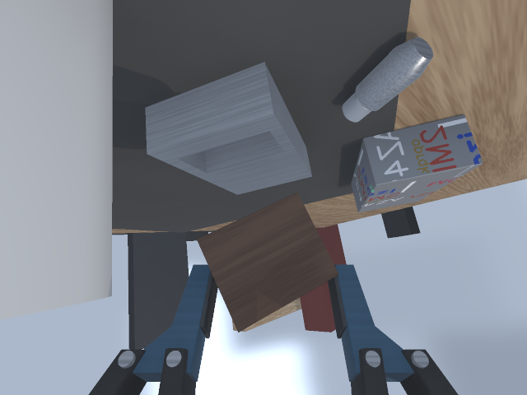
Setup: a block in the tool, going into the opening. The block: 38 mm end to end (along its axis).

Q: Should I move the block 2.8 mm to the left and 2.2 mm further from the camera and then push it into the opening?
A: No. Swing the block's back end 18° to the left and 6° nearer to the camera, pivoting on its leading end. Twist it 25° anticlockwise, as seen from its back end. Then make that move, and push it straight in.
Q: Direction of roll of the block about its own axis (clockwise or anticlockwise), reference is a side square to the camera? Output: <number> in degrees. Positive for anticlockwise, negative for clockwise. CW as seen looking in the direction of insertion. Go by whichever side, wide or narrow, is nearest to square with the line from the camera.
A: -5
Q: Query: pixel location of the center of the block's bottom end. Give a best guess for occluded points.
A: (247, 217)
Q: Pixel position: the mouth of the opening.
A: (233, 155)
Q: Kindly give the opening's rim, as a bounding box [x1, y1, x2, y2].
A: [177, 131, 284, 173]
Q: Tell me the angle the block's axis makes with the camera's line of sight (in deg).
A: 86°
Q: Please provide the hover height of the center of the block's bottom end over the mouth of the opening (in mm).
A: 32.0 mm
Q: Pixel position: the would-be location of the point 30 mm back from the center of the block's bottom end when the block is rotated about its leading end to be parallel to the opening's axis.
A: (257, 287)
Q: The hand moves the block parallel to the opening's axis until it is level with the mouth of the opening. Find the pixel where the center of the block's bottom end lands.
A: (239, 152)
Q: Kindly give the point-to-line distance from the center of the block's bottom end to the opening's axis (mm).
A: 3.6 mm
